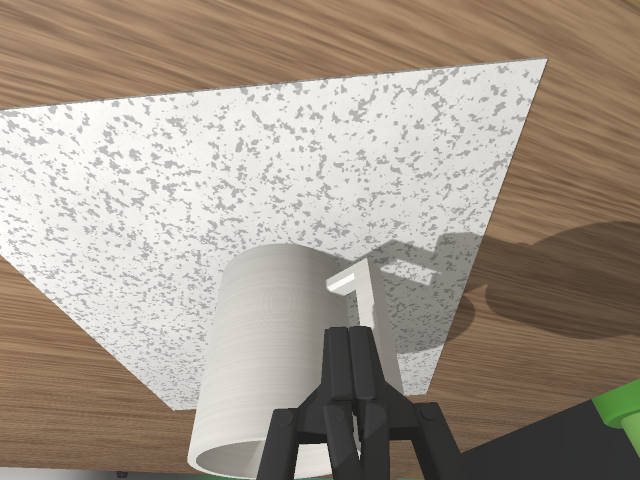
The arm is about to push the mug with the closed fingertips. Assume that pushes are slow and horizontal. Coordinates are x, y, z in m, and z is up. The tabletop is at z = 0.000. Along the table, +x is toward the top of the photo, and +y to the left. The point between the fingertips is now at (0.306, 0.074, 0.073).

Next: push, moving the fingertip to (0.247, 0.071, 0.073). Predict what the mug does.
It slides, and turns clockwise by about 25° (seen from above).

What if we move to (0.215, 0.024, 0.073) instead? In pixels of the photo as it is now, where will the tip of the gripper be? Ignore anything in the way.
(427, 414)

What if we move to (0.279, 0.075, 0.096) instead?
(346, 427)
